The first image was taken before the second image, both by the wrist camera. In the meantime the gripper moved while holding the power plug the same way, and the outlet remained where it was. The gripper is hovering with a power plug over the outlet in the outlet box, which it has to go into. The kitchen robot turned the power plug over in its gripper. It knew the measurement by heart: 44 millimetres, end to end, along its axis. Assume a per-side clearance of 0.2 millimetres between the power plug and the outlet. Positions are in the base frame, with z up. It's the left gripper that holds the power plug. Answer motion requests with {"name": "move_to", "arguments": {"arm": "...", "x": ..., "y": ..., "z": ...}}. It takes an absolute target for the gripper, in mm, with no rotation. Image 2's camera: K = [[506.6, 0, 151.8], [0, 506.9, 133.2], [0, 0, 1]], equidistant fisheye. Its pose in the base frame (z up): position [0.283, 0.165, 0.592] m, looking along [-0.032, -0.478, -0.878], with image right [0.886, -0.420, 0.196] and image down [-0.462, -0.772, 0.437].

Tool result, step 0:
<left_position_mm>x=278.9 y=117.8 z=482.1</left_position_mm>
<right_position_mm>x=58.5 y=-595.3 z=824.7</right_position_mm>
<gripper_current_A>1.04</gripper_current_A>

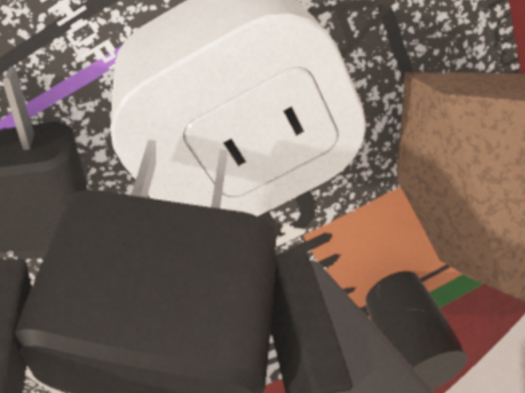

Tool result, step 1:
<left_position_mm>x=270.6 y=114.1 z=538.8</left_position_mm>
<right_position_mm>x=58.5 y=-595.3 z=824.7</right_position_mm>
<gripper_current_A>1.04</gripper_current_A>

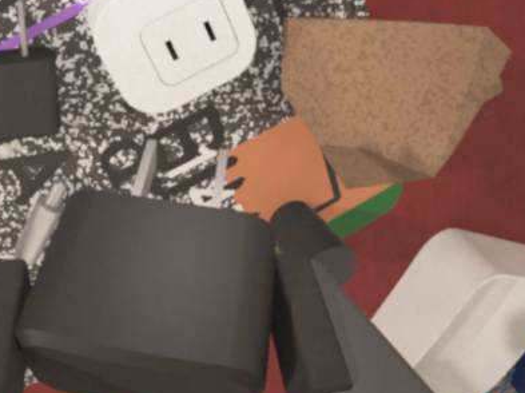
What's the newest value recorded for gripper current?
1.04 A

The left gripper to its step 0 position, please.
{"name": "move_to", "arguments": {"arm": "left", "x": 278.9, "y": 117.8, "z": 482.1}}
